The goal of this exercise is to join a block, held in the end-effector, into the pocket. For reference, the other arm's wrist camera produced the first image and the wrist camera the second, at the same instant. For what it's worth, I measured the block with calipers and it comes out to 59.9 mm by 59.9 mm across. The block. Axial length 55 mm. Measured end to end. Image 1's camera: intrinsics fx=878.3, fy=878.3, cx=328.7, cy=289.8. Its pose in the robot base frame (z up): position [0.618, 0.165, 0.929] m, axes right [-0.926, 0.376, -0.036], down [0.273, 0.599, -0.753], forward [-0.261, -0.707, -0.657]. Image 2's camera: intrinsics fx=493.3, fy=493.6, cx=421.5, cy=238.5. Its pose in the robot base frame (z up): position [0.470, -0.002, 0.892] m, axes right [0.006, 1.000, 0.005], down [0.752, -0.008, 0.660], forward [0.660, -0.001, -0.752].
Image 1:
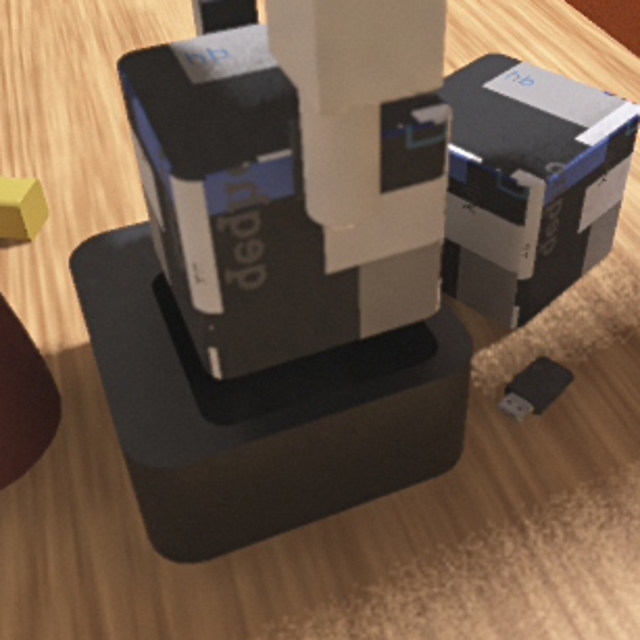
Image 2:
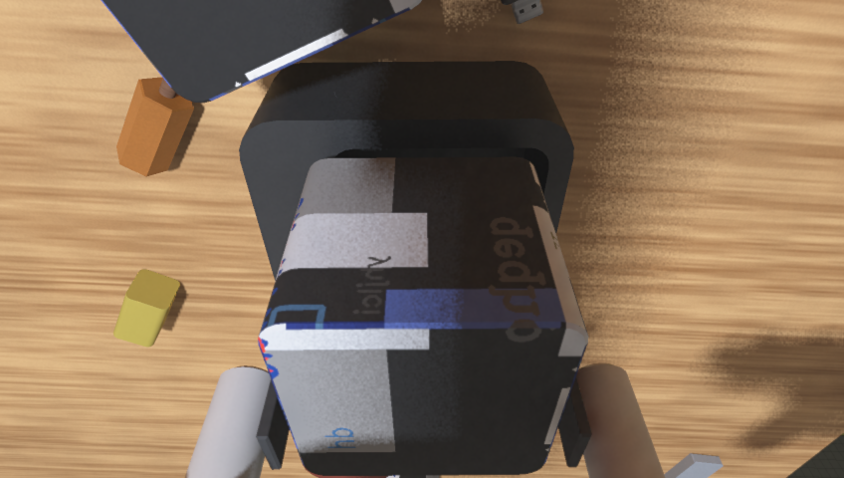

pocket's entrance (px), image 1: [288, 312]
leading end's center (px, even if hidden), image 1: [290, 274]
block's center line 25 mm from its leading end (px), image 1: [283, 194]
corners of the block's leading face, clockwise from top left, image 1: [153, 240], [350, 188], [443, 312], [214, 384]
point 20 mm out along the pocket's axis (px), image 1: [282, 252]
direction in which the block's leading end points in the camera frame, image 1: [0.04, 0.75, 0.66]
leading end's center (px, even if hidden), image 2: [422, 243]
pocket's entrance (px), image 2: [438, 233]
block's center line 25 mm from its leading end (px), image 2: [422, 307]
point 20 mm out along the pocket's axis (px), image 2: [441, 279]
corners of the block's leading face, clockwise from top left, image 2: [308, 159], [535, 157], [509, 307], [335, 308]
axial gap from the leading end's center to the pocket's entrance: 8.0 mm
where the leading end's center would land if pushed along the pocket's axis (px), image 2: [422, 226]
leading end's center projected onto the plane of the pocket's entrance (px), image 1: [292, 297]
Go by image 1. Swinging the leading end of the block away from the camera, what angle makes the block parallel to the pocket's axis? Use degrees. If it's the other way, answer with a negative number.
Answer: 0
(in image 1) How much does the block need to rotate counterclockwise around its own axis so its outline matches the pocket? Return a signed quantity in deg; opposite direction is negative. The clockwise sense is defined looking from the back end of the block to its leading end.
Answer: 0
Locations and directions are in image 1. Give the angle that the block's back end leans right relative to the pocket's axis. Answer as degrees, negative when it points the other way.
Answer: 0
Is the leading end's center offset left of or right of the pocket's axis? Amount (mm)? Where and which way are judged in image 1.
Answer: 1.5 mm right
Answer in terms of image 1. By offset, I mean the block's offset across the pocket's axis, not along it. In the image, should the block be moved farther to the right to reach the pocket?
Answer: No
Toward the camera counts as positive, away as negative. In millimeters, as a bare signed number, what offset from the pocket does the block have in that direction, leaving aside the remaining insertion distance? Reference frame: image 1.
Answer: -5.9
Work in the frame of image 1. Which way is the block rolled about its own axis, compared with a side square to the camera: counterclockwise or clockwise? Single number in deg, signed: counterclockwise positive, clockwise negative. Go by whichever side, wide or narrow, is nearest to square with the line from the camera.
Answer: +17
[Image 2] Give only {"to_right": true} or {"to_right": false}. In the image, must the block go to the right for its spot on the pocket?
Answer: {"to_right": true}
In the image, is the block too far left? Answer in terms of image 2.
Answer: Yes
